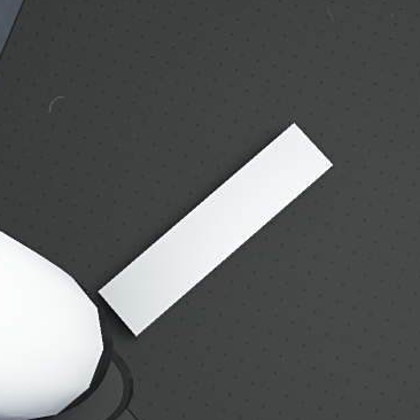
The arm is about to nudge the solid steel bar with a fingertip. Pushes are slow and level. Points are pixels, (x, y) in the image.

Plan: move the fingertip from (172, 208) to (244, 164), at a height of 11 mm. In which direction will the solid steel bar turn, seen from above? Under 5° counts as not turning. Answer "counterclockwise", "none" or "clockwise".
none
